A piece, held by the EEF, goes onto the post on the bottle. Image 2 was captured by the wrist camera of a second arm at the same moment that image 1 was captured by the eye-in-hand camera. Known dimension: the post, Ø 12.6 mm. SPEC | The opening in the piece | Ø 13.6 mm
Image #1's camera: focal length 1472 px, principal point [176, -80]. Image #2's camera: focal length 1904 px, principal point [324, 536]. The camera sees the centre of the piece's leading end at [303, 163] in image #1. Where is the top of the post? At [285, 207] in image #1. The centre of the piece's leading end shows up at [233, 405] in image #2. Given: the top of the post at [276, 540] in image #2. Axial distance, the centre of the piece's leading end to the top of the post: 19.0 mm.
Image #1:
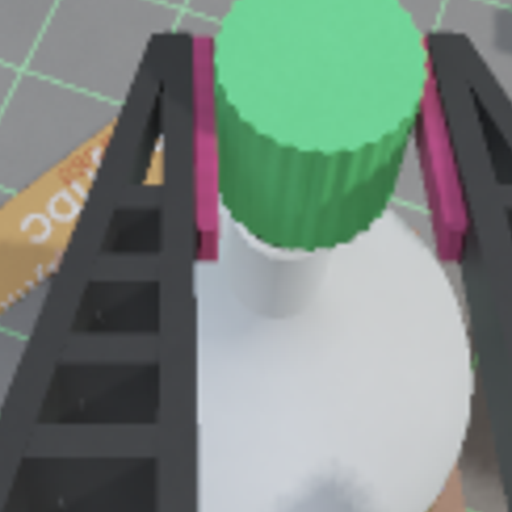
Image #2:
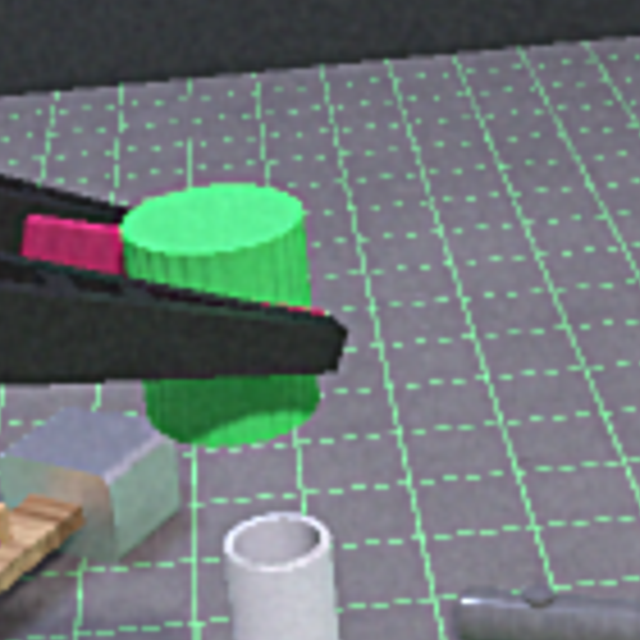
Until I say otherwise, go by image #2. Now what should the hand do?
Move the piece 3 mm to the right and 2 mm away from the viewer. Then push it straight on.
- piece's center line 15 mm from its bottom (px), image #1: [314, 94]
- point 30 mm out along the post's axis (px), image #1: [303, 80]
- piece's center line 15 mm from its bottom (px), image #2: [219, 281]
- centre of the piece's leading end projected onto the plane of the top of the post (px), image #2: [249, 550]
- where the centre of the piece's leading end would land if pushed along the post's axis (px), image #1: [291, 237]
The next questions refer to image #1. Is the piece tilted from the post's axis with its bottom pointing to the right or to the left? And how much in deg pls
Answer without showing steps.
0.0°
